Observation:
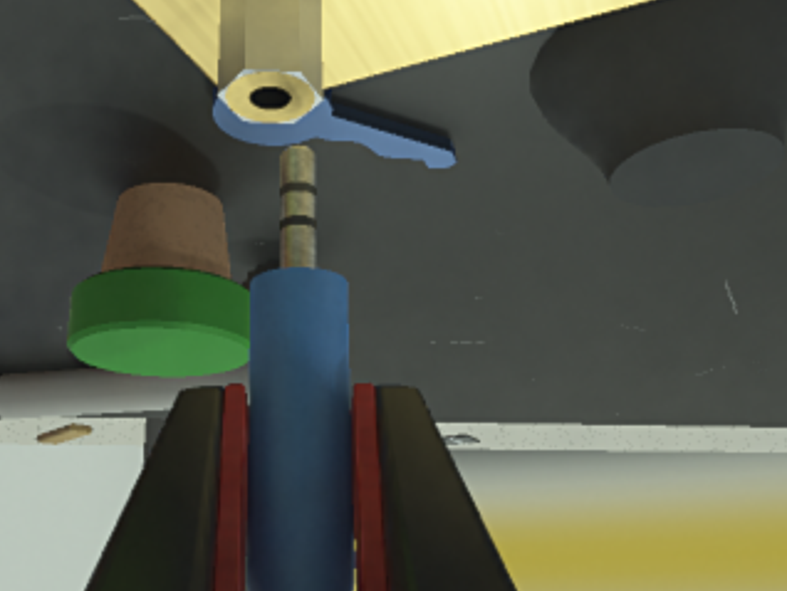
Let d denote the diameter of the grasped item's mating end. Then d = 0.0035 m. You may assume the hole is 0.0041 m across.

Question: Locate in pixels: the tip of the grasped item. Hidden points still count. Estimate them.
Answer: [298, 151]
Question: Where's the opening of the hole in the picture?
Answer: [270, 98]
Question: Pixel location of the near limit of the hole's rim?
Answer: [270, 85]
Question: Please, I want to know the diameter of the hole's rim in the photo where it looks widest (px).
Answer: 42
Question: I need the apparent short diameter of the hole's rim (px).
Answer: 24
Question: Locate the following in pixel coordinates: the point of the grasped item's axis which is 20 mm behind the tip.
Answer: [299, 347]
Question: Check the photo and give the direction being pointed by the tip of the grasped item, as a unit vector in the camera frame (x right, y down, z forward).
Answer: [-0.01, -0.94, 0.34]
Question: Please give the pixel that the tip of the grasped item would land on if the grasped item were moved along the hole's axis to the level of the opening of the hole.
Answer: [297, 120]
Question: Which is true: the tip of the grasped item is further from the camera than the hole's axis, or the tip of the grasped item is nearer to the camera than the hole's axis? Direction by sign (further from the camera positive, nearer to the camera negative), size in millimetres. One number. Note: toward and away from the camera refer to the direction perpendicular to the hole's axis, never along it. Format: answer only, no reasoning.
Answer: 4
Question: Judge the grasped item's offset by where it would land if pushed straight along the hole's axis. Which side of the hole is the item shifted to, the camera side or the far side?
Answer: The far side, 4 mm.
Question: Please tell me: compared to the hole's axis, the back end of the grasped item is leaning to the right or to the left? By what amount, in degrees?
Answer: 0.1 deg right
